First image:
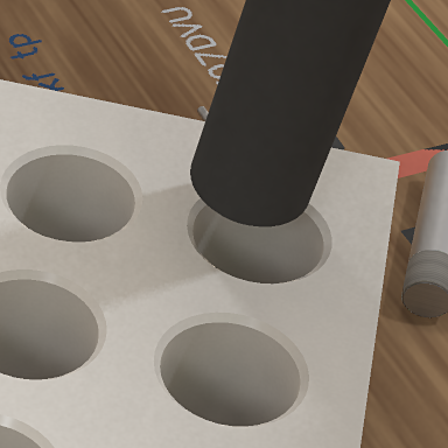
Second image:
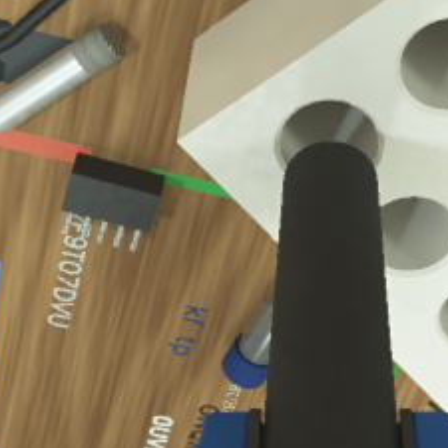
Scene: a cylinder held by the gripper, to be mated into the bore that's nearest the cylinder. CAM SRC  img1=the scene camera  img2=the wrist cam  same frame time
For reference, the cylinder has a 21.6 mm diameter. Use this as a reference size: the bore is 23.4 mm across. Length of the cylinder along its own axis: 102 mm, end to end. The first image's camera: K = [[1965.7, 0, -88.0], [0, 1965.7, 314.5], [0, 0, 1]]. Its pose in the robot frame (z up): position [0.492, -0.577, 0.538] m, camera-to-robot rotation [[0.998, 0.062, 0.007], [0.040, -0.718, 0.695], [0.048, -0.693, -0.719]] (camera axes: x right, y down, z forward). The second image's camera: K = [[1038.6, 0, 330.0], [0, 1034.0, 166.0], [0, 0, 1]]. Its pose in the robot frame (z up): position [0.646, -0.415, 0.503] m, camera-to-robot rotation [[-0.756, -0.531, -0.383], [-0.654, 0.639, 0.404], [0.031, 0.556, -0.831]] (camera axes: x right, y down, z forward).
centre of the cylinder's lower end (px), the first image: (247, 189)
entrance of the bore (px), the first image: (259, 232)
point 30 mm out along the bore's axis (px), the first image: (290, 102)
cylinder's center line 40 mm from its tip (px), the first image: (310, 17)
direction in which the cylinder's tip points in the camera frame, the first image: [-0.13, 0.65, 0.75]
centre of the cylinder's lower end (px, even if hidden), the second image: (330, 178)
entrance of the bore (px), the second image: (329, 146)
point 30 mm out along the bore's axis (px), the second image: (333, 223)
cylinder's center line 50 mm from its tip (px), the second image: (330, 307)
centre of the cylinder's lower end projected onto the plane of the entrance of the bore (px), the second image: (329, 162)
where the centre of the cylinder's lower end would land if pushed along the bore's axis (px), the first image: (240, 218)
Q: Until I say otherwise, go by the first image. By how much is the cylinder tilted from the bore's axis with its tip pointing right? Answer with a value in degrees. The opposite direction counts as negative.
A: -5
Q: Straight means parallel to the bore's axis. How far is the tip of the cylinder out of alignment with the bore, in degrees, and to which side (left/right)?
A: 5 degrees, left
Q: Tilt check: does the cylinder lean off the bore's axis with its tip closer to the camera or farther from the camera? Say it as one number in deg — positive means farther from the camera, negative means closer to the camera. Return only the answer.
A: +2
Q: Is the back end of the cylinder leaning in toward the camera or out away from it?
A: toward
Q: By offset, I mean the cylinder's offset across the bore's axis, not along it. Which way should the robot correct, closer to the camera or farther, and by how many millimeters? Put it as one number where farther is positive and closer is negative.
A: -2.6 mm
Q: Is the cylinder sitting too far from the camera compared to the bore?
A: Yes
